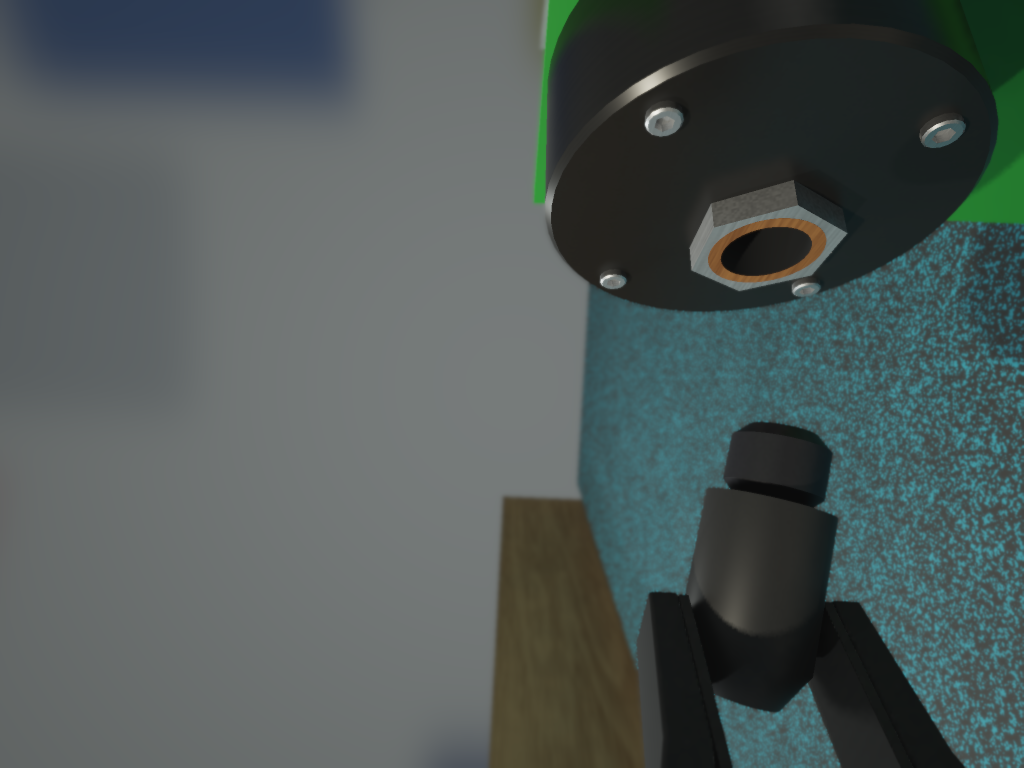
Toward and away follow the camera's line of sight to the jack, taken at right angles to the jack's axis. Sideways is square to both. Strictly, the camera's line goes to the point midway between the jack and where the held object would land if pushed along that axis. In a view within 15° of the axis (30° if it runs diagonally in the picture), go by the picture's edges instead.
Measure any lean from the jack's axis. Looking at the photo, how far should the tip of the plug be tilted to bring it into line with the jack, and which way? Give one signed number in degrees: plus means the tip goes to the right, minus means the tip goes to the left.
-16°
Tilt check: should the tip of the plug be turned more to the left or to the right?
left
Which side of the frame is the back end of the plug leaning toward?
Left
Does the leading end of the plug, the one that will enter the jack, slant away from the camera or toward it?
toward
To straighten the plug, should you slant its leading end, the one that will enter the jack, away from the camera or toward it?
away
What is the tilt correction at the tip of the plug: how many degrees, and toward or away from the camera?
5° away from the camera
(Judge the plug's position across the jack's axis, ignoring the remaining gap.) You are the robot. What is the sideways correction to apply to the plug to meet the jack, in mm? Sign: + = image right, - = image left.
+1.4 mm
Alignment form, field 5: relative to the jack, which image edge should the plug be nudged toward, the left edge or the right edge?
Right edge
